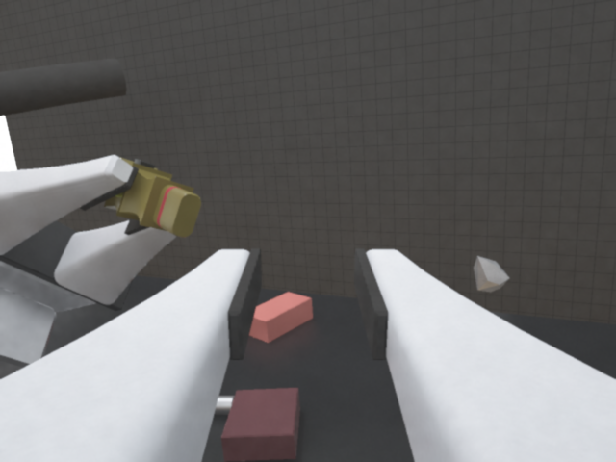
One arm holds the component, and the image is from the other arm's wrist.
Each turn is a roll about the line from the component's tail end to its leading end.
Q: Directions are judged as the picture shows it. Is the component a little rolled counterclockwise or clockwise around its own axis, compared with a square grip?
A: counterclockwise
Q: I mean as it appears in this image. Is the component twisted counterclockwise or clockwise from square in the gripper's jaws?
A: counterclockwise
